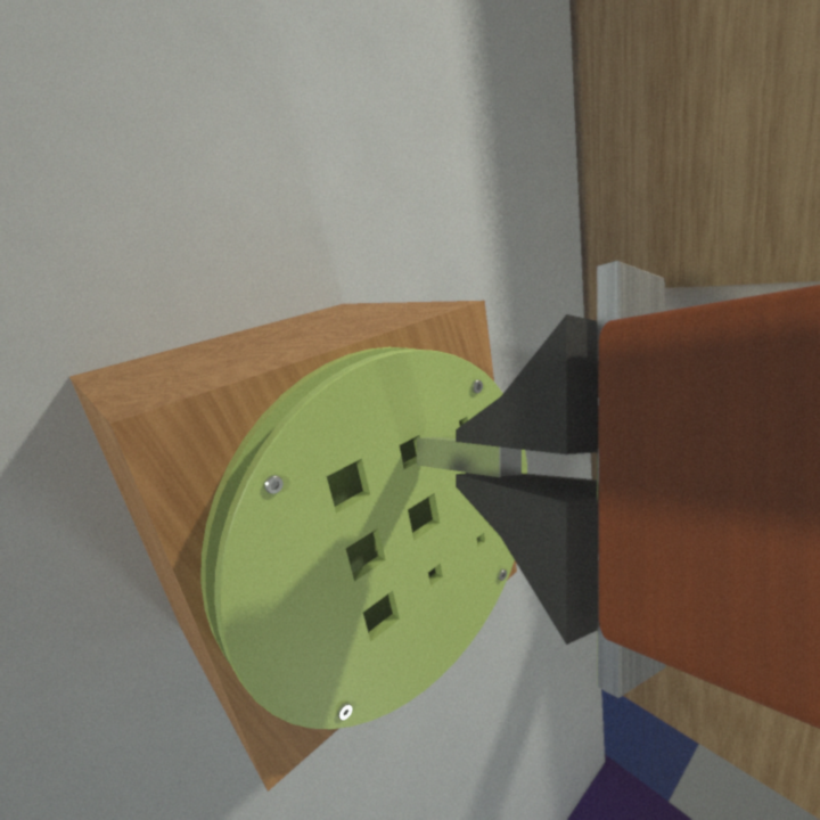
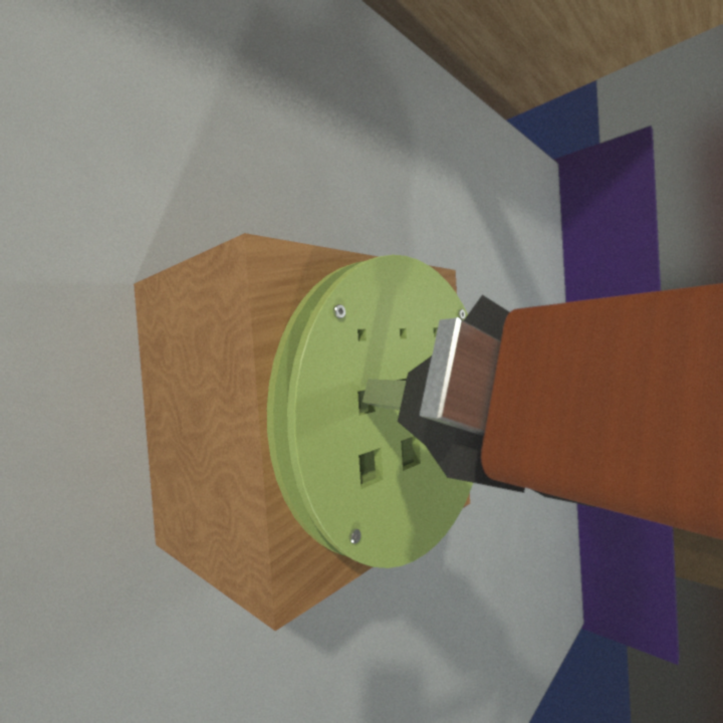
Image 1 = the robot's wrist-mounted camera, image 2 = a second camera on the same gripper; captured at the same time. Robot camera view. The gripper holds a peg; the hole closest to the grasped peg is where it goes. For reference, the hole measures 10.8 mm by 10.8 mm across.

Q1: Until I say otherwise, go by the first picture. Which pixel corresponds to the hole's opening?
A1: (411, 452)

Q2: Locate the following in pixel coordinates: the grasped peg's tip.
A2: (426, 450)

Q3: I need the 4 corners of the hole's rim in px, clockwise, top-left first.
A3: (398, 445), (419, 434), (424, 458), (403, 470)

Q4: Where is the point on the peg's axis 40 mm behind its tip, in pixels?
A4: (504, 458)

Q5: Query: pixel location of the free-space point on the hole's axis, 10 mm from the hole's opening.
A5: (429, 458)

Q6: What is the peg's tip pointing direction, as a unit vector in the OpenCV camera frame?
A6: [-0.59, 0.01, 0.80]

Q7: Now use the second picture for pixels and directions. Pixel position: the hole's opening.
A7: (366, 401)

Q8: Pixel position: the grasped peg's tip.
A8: (373, 393)

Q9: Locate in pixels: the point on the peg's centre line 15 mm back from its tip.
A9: (396, 395)

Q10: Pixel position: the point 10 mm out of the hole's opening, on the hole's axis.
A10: (383, 402)

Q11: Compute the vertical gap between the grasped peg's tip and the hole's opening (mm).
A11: 4.6 mm

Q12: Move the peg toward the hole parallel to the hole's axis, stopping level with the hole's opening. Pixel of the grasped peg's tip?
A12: (366, 393)

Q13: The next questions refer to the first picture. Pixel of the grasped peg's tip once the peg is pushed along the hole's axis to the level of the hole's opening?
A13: (419, 448)

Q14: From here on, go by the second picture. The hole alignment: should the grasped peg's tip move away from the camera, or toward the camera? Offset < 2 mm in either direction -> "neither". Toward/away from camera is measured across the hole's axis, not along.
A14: neither

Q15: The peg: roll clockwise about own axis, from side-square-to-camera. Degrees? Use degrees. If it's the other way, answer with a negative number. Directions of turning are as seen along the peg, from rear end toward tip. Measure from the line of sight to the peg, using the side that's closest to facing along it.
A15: +10.2

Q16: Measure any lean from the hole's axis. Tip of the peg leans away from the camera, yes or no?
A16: Yes

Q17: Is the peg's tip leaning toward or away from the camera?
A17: It's leaning away from the camera.

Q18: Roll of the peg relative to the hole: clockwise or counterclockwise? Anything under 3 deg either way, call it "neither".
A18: clockwise

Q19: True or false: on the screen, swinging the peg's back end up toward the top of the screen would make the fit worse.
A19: False

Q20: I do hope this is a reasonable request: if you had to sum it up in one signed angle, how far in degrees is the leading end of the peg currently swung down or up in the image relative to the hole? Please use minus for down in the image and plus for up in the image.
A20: +2.2°

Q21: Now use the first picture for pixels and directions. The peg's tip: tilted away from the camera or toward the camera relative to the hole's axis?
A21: away

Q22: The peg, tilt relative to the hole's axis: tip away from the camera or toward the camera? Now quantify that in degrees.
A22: away, 6.8 deg
